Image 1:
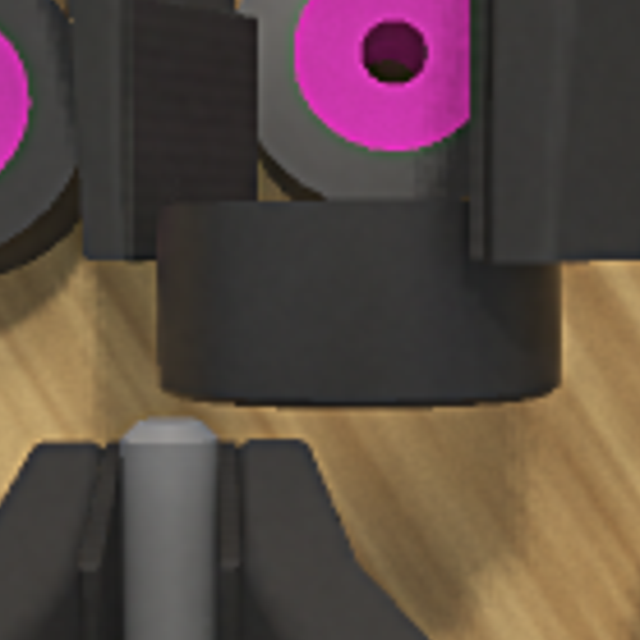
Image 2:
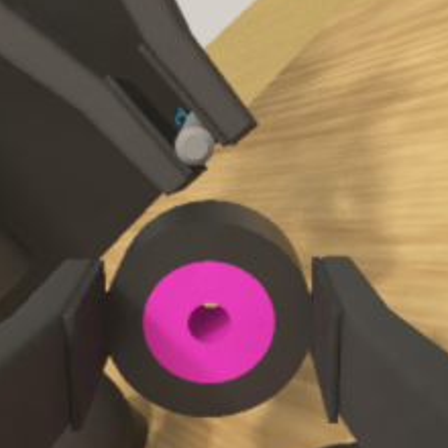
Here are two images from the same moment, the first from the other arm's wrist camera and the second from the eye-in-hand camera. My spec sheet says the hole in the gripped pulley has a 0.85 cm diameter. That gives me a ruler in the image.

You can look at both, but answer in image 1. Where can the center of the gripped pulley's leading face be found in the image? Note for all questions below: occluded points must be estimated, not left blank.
[358, 390]

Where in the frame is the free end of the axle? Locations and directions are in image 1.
[169, 421]

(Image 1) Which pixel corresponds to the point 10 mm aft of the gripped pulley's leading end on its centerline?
[358, 293]

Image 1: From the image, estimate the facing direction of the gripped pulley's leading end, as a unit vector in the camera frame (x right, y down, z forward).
[0.00, 1.00, 0.05]

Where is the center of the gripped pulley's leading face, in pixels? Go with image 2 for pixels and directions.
[211, 288]

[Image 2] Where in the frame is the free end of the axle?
[194, 147]

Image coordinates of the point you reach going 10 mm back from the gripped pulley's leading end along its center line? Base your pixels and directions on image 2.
[210, 306]

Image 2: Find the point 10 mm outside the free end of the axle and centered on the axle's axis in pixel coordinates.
[192, 155]

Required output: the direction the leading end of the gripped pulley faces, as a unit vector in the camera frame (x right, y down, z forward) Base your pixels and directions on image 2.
[-0.07, -0.24, 0.97]

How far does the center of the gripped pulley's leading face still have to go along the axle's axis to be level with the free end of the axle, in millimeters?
0 mm

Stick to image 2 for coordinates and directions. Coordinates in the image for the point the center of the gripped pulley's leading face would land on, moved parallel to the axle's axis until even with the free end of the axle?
[211, 288]

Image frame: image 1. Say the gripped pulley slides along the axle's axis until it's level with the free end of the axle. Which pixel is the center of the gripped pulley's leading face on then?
[358, 391]

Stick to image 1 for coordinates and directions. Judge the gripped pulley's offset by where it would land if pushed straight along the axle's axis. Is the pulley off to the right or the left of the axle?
It's off to the right.

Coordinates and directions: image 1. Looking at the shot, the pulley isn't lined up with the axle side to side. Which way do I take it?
Left

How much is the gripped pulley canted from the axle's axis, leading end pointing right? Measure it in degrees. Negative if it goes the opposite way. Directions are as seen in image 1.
0

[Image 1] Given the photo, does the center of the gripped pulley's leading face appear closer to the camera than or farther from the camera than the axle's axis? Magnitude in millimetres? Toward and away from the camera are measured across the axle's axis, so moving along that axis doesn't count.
26 mm farther

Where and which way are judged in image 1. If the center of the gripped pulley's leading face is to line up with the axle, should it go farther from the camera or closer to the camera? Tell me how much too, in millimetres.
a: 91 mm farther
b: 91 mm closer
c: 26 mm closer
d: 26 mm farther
c

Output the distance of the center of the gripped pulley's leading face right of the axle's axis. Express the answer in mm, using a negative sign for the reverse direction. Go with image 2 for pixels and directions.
8
